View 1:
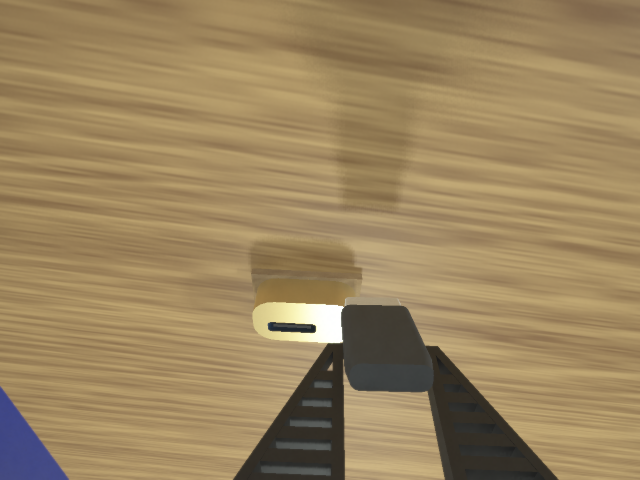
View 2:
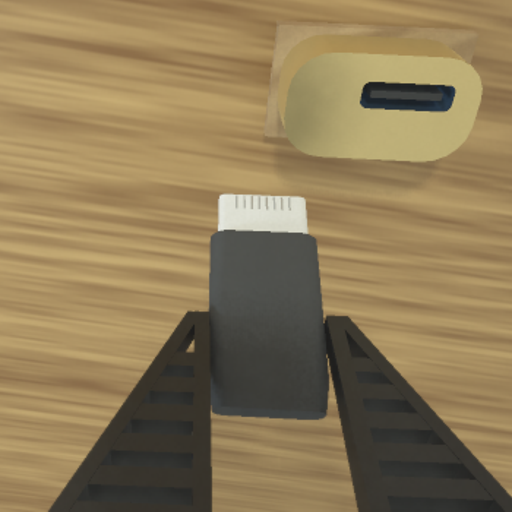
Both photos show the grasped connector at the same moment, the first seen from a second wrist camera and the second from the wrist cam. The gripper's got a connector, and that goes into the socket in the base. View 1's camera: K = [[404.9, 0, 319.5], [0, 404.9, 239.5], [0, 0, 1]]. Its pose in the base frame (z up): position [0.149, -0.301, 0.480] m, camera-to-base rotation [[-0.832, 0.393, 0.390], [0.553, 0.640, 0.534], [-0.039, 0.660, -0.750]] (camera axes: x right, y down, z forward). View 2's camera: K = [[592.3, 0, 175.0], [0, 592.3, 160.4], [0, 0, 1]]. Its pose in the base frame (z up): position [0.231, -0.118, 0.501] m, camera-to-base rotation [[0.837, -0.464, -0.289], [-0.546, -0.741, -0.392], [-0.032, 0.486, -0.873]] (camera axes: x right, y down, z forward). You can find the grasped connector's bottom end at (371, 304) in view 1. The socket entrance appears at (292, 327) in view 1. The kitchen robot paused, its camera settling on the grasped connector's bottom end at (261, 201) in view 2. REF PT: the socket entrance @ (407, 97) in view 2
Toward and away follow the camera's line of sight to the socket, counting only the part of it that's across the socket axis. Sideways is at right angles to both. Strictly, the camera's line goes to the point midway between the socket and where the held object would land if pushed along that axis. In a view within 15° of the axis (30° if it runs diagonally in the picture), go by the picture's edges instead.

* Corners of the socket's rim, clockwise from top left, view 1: (267, 321), (316, 324), (316, 333), (268, 331)
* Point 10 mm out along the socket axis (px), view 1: (289, 347)
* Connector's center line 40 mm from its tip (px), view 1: (386, 361)
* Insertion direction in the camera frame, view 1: [0.04, -0.66, 0.75]
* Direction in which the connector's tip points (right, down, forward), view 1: [0.02, -0.25, 0.97]
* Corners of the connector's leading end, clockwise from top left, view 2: (219, 193), (306, 196), (302, 208), (218, 205)
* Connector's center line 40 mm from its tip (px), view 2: (267, 371)
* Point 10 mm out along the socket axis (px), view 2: (421, 115)
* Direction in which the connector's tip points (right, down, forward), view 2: [0.05, -0.83, 0.56]
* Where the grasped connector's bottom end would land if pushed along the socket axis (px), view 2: (258, 186)
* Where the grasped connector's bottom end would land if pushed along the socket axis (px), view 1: (370, 291)

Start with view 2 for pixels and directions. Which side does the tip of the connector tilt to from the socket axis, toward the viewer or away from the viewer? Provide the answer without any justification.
Toward

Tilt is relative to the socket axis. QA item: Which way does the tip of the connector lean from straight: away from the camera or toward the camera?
The tip leans 24° toward the camera.

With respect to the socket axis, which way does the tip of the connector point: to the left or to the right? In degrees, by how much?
Right, 13°

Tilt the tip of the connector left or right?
Left

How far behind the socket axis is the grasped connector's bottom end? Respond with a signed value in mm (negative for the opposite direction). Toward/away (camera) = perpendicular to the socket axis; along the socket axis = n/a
7.7

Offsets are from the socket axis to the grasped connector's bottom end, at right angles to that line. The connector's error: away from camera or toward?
Away from the camera.

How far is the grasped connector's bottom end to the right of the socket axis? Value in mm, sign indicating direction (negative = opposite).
-40.0

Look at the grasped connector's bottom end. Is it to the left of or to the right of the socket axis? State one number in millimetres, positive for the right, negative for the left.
-40.0

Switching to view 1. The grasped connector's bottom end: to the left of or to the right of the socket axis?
Right
